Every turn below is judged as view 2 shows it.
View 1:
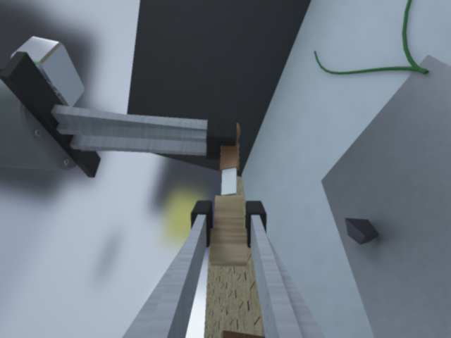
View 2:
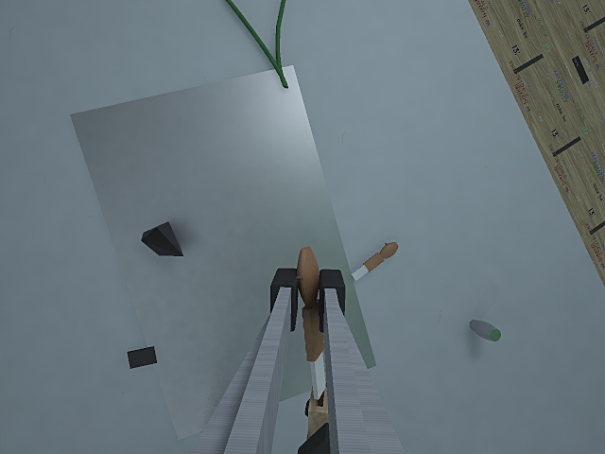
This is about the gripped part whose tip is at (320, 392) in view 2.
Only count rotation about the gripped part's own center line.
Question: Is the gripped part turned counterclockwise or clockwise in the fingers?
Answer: clockwise
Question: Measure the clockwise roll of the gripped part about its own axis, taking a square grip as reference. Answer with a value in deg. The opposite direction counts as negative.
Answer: 23
